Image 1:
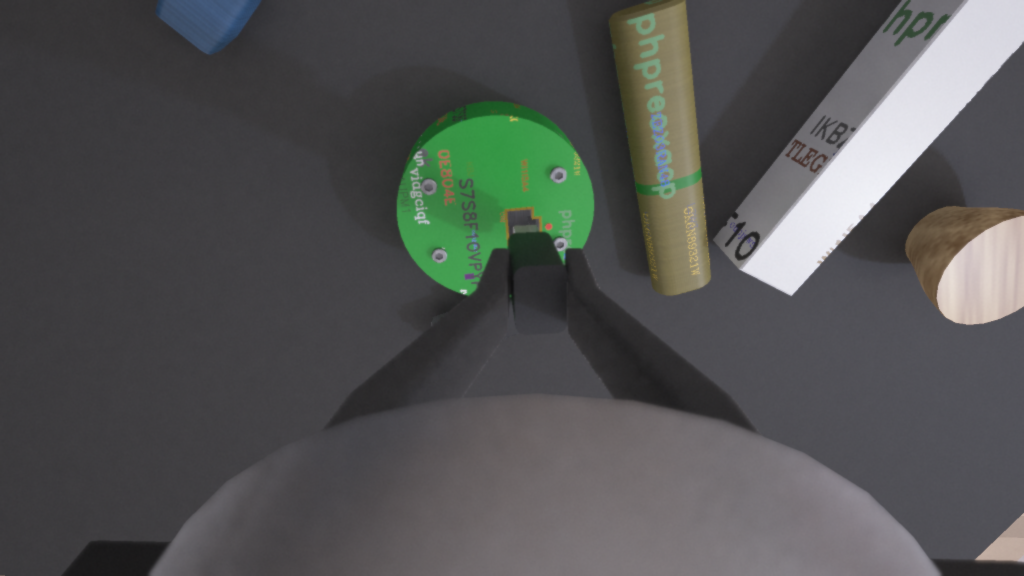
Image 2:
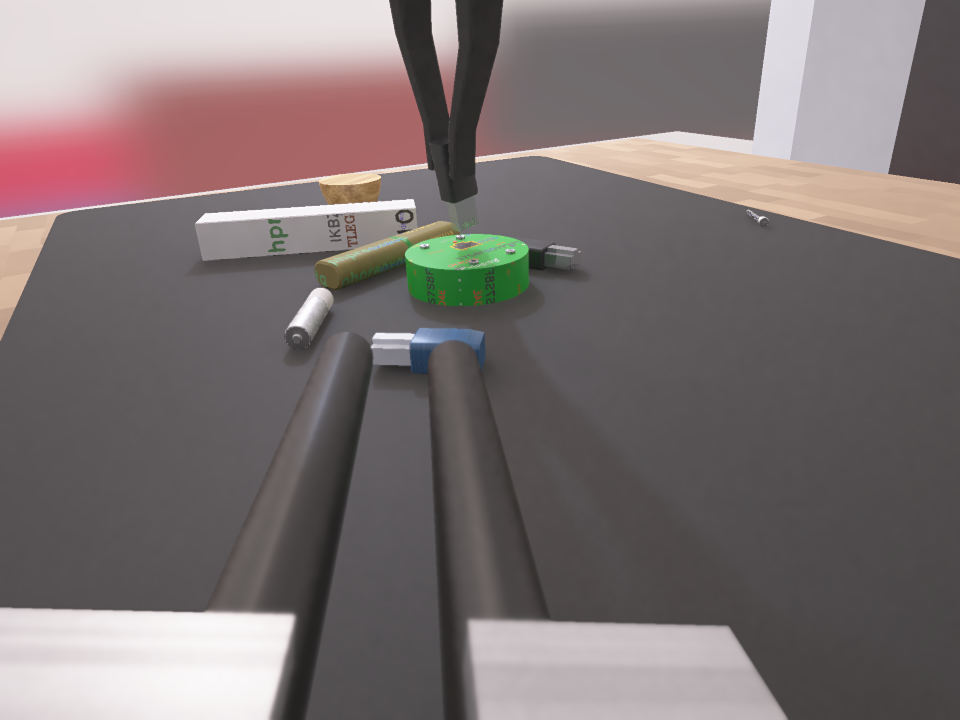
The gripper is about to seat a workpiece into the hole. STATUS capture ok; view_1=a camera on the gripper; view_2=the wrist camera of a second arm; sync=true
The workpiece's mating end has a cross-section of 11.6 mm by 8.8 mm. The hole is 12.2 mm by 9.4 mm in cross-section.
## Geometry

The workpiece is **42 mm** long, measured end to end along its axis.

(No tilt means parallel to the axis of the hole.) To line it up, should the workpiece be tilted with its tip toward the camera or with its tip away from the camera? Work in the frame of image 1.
Tilt it 10° with its tip toward the camera.

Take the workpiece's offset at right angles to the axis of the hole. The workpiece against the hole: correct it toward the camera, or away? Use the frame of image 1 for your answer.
toward the camera
